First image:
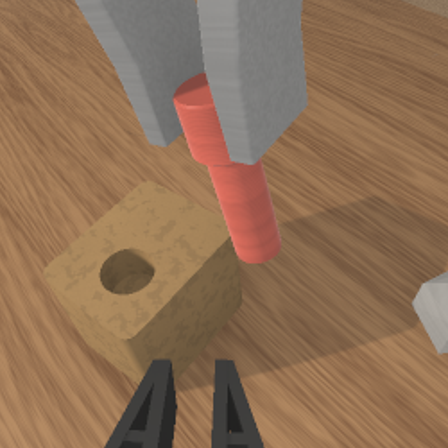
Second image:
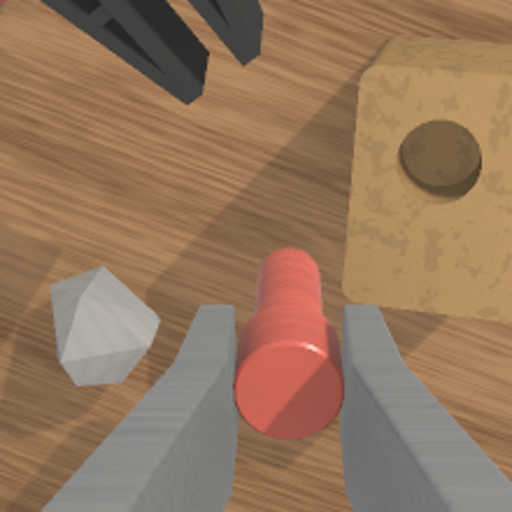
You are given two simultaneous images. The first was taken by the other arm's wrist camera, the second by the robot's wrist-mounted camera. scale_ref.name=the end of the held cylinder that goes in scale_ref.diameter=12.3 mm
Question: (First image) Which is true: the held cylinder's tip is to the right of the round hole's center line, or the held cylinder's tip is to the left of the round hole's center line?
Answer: right

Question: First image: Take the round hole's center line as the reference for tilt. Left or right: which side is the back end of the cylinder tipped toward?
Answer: Left

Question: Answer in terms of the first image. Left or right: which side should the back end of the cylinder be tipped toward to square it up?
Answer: Right

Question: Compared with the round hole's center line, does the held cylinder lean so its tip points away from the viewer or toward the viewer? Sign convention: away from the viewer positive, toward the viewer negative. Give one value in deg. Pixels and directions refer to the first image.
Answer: -8

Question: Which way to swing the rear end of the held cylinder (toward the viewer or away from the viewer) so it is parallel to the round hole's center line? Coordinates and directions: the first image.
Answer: toward
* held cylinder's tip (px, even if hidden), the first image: (259, 248)
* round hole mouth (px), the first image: (127, 270)
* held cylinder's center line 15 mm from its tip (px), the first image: (247, 206)
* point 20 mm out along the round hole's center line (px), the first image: (107, 221)
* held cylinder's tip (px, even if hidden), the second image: (288, 275)
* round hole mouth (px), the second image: (438, 163)
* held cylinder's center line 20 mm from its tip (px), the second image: (288, 316)
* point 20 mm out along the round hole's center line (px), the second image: (432, 194)
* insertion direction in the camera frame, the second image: [0.19, -0.47, 0.86]
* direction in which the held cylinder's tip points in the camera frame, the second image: [0.00, -0.48, 0.88]
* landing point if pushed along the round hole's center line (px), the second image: (290, 271)
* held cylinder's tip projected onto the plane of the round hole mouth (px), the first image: (259, 254)

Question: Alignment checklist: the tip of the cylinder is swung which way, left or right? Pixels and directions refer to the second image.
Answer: left

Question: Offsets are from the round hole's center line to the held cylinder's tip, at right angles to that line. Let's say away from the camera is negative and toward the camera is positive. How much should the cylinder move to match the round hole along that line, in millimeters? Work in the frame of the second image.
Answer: +30.9 mm

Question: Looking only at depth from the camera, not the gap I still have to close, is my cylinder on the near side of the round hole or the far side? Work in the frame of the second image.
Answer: It's on the far side.
